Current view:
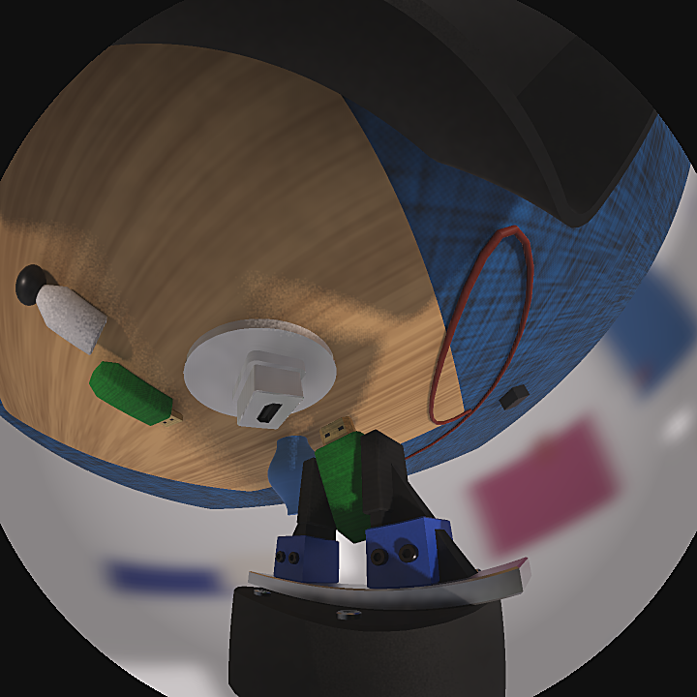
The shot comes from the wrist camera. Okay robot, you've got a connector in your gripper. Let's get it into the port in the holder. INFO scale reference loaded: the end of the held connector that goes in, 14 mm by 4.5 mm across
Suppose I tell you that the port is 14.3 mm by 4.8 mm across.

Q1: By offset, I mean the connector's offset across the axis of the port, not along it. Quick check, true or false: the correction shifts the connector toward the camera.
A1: True
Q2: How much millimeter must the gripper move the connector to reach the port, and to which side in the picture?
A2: 23.6 mm to the left
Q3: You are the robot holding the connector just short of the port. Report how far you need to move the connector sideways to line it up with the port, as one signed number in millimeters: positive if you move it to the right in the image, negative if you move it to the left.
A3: -23.6 mm
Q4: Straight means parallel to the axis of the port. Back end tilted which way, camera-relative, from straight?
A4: Toward the camera.
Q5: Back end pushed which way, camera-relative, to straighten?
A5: Away from the camera.
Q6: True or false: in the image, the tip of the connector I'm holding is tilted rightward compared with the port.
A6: False
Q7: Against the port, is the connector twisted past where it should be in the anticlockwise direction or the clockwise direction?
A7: clockwise
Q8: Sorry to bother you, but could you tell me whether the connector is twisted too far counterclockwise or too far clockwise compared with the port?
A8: Clockwise
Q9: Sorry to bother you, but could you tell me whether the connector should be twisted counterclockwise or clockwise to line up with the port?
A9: Counterclockwise
